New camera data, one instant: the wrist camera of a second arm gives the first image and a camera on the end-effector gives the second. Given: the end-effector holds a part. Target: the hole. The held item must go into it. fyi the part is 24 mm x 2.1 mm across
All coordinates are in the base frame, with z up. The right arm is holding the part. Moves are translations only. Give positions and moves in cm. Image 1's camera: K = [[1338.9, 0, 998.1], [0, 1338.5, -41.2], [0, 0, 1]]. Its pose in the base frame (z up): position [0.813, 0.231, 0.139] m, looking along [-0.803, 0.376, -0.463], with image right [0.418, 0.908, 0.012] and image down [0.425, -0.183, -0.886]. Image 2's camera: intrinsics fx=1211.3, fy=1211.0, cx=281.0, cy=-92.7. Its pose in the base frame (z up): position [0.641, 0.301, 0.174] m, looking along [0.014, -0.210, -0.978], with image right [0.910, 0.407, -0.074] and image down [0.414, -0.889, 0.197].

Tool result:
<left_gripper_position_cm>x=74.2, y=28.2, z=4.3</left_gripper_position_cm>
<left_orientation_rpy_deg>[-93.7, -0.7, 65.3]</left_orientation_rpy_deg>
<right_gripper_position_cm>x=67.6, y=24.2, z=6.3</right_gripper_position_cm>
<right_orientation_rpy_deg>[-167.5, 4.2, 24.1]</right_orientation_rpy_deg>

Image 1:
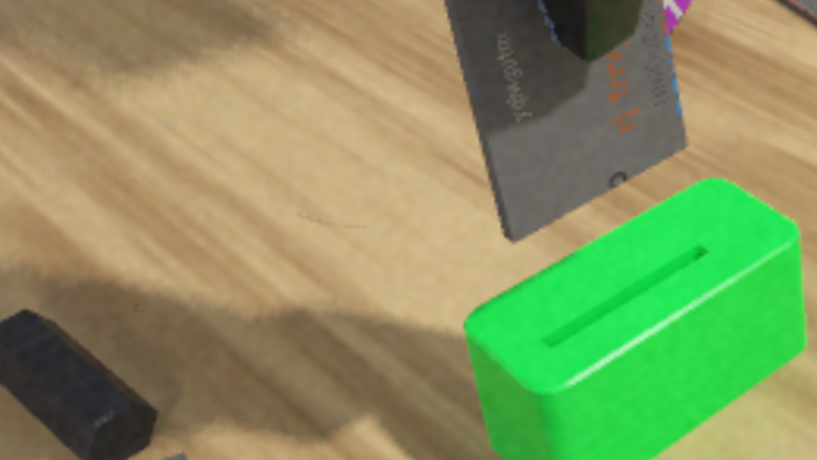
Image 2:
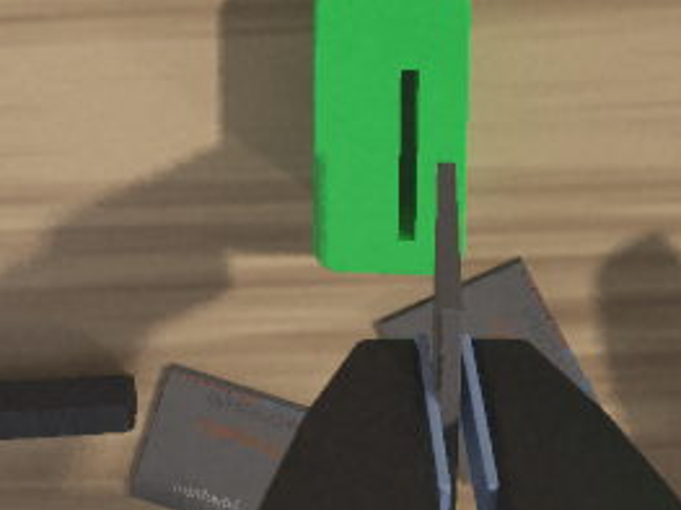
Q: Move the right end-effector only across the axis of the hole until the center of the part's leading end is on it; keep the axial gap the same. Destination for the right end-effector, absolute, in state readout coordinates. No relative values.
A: x=67.1, y=24.4, z=6.3
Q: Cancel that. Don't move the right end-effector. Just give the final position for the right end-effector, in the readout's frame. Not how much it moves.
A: x=67.6, y=24.2, z=6.3
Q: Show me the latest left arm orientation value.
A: [-93.7, -0.7, 65.3]
